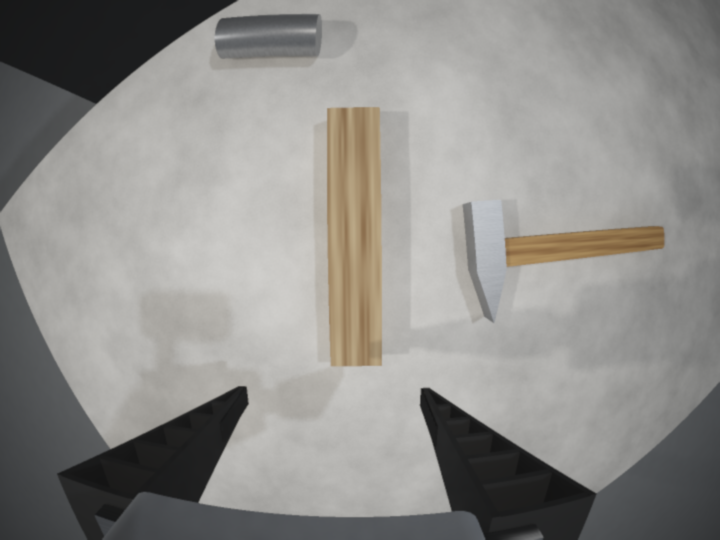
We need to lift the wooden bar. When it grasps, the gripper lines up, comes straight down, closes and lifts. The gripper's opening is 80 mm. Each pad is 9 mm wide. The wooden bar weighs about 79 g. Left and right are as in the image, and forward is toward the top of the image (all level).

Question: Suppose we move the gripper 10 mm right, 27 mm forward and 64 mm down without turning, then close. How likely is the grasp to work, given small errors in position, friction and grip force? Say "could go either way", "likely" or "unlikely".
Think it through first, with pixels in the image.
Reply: Open fingertips: (290, 310) and (421, 309)
Their height above the table: 31 mm
Way in: clear.
Between the pads: nothing. They close 7 mm short of it.
Answer: unlikely

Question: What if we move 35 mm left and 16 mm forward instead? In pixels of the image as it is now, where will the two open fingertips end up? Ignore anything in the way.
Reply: (177, 359) and (342, 366)

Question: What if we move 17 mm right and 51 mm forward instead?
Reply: (277, 288) and (463, 287)

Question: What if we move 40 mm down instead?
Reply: (267, 365) and (408, 366)

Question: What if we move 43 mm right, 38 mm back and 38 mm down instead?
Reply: (343, 427) and (476, 421)

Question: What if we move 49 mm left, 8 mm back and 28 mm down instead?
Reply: (184, 380) and (320, 388)

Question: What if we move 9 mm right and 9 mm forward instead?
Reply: (264, 378) and (440, 378)

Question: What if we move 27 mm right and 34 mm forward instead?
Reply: (300, 327) and (481, 325)

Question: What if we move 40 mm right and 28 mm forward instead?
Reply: (332, 341) and (508, 336)
